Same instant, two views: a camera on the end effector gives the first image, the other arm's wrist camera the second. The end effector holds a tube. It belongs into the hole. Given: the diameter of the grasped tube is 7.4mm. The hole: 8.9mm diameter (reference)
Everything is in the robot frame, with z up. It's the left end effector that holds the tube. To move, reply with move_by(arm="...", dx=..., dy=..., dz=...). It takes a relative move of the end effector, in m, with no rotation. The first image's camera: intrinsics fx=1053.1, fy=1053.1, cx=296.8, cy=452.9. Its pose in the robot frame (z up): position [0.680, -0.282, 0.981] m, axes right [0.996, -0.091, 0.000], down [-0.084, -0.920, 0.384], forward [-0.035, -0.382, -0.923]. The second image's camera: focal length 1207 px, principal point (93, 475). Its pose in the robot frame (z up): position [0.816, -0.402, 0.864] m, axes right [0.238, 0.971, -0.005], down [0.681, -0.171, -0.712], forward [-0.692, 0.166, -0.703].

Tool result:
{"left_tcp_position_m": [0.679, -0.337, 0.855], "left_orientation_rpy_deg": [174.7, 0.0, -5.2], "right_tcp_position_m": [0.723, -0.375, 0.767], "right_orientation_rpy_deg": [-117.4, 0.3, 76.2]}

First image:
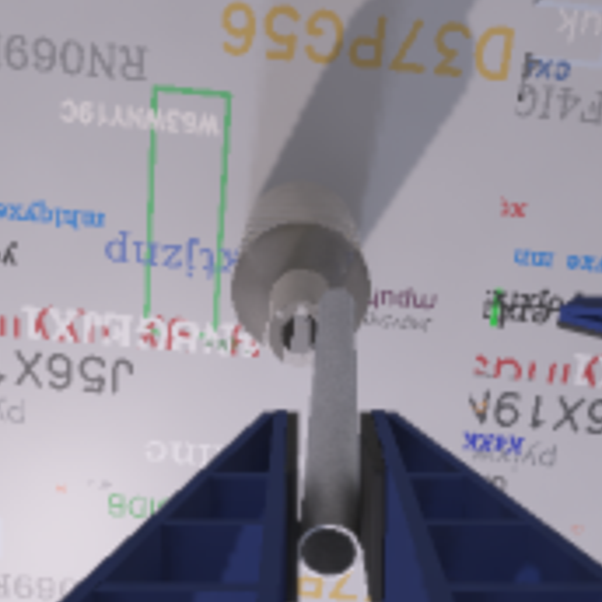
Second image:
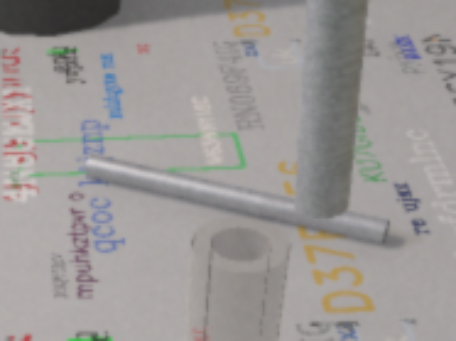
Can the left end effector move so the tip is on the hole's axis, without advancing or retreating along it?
move_by(arm="left", dx=-0.008, dy=-0.008, dz=0.000)
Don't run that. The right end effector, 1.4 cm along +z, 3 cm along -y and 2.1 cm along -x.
move_by(arm="right", dx=-0.021, dy=-0.030, dz=0.014)
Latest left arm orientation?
[174.7, 0.0, -5.2]
